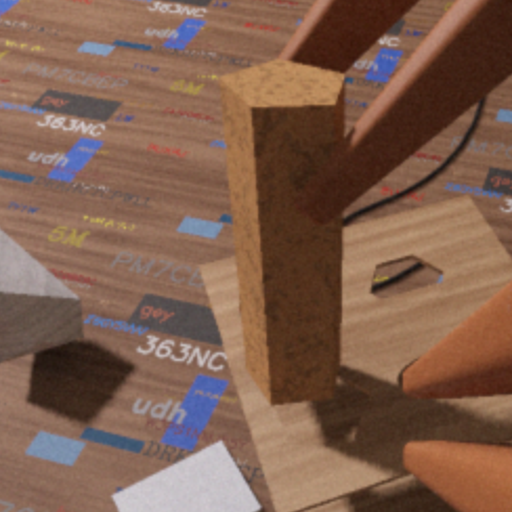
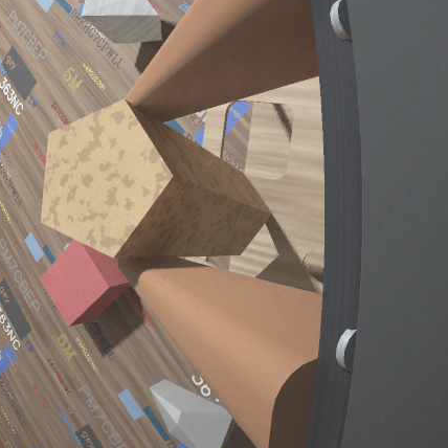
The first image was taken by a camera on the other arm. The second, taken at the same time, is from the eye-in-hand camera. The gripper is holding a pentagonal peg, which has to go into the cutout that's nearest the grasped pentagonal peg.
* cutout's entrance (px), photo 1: [321, 407]
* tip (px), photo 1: [296, 374]
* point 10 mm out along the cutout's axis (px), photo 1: [318, 393]
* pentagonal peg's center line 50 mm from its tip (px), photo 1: [292, 271]
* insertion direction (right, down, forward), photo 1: [0.00, 0.60, 0.80]
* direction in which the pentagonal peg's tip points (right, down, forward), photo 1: [-0.07, 0.74, 0.67]
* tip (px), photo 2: [229, 213]
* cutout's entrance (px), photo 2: [239, 245]
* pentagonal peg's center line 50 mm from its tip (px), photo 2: [193, 203]
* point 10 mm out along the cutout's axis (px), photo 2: [230, 247]
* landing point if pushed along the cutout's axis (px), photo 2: [234, 213]
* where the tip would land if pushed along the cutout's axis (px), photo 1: [297, 383]
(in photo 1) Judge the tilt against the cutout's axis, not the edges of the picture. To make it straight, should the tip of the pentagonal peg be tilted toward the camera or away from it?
The tip should be tilted 10° away from the camera.
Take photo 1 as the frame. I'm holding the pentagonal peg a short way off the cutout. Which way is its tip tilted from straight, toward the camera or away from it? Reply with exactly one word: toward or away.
toward
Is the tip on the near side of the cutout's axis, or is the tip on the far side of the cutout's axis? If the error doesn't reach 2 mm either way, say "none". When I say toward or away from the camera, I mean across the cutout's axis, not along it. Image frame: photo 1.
far side
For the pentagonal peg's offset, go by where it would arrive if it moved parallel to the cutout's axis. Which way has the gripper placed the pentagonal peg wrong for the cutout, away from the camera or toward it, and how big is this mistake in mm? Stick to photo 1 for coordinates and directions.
Away from the camera, 14 mm.
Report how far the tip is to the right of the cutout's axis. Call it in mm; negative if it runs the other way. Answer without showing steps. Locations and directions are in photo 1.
-8
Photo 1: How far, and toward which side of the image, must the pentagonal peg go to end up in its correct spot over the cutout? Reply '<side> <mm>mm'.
right 8mm
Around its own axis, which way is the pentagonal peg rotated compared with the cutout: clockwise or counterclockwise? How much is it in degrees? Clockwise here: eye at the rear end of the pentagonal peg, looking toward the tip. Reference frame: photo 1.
counterclockwise, 10 degrees
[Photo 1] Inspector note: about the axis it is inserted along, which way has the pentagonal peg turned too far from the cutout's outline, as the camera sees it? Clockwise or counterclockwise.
counterclockwise
